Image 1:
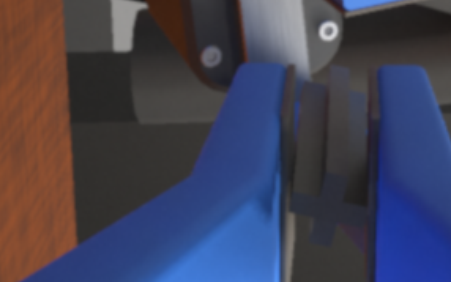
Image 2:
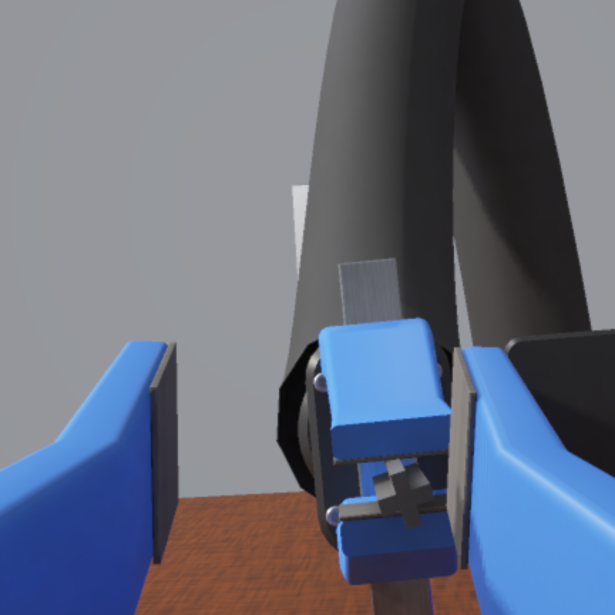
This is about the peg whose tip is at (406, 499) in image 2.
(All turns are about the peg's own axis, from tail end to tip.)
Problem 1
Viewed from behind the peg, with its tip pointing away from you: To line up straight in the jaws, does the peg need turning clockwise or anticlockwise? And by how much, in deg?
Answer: Anticlockwise, 12 degrees

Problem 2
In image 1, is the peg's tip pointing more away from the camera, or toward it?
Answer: Away

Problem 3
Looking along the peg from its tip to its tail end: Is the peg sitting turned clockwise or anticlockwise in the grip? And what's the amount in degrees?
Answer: Anticlockwise, 12 degrees

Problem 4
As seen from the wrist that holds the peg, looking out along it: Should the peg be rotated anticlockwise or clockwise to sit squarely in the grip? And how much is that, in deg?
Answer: Anticlockwise, 12 degrees
